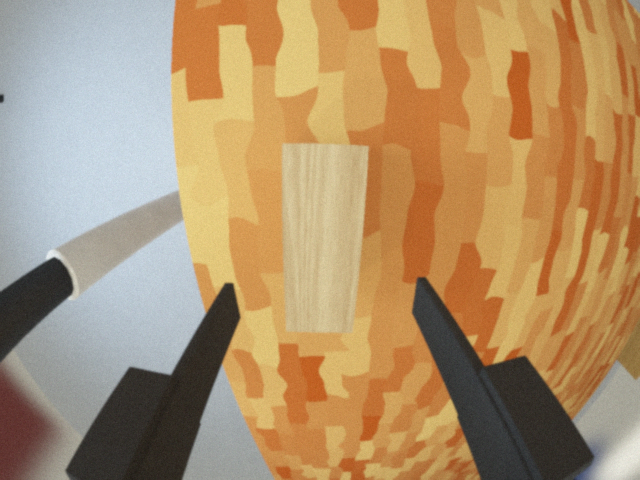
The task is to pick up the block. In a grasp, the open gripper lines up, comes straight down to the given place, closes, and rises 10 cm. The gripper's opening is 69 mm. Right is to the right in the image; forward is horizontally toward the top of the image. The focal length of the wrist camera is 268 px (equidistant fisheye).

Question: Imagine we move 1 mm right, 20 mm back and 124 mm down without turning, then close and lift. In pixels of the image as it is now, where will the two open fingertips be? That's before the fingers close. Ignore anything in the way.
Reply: (282, 238) and (365, 236)

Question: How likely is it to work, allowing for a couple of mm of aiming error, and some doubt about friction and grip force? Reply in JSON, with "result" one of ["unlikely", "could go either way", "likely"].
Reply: {"result": "likely"}

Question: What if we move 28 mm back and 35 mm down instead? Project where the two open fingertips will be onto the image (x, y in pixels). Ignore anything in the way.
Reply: (261, 308) and (386, 305)

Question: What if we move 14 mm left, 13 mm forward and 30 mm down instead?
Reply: (224, 242) and (369, 238)
